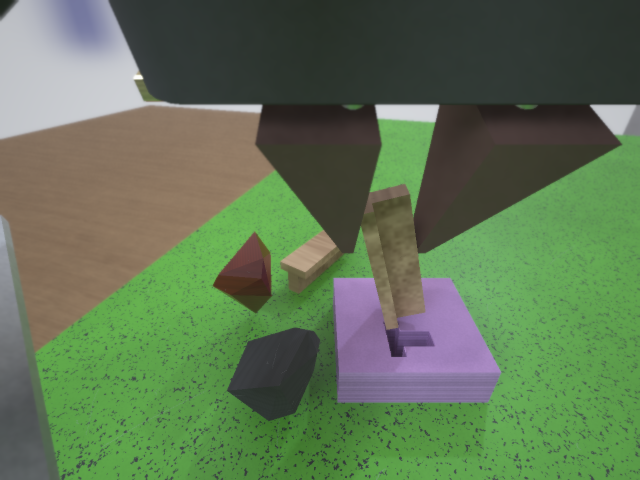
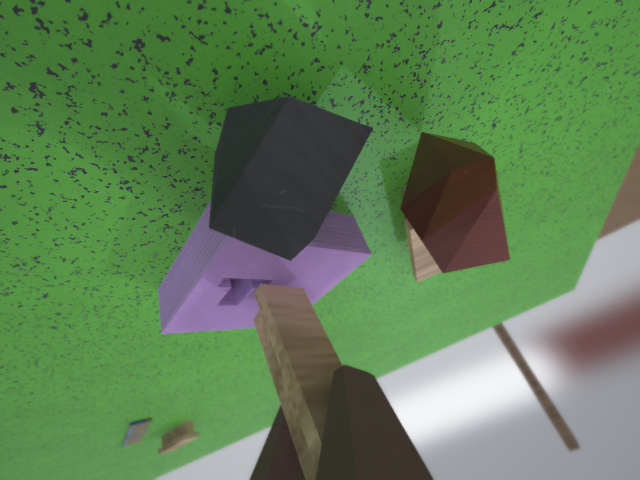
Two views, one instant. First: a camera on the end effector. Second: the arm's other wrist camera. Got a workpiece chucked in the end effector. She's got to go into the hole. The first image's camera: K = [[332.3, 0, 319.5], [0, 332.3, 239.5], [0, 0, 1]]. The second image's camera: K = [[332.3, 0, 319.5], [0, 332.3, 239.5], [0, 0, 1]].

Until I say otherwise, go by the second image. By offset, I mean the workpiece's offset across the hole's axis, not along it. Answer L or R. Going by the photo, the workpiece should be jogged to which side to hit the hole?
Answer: L

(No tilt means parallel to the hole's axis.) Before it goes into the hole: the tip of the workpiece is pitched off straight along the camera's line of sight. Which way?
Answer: Away from the lens

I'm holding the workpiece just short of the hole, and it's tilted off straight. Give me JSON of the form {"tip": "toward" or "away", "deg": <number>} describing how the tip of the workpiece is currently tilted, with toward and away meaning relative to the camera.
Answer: {"tip": "away", "deg": 16}

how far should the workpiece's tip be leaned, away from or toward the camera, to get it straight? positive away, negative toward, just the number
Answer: -16°

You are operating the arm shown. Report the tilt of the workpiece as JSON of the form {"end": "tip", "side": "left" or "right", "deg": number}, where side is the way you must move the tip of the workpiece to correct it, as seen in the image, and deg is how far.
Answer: {"end": "tip", "side": "right", "deg": 4}

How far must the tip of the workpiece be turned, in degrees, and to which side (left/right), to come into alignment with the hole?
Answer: 4 degrees, right

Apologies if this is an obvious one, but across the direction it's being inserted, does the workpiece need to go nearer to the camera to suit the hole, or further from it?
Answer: nearer

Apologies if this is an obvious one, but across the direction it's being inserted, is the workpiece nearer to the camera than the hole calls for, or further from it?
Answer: further

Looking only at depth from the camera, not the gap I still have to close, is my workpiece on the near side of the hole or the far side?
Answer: It's on the far side.
